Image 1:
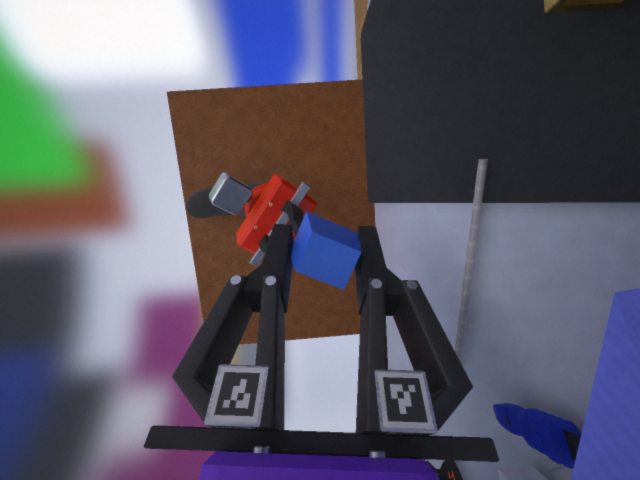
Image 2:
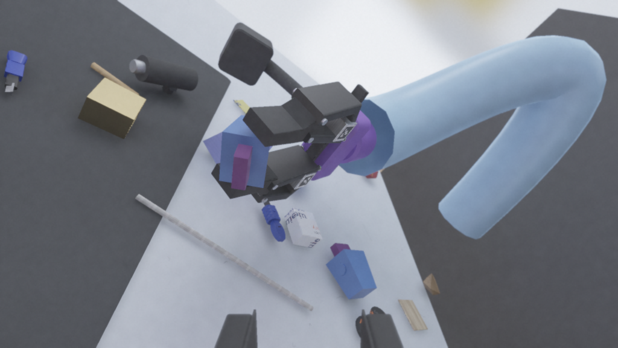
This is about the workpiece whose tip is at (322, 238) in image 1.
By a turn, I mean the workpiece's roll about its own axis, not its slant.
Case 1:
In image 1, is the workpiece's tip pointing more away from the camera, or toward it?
away
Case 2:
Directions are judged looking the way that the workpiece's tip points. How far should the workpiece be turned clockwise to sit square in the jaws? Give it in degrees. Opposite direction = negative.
-22
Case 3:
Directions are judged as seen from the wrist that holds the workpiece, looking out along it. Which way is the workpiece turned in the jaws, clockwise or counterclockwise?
clockwise
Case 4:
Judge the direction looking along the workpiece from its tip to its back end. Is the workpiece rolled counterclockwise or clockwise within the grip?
counterclockwise
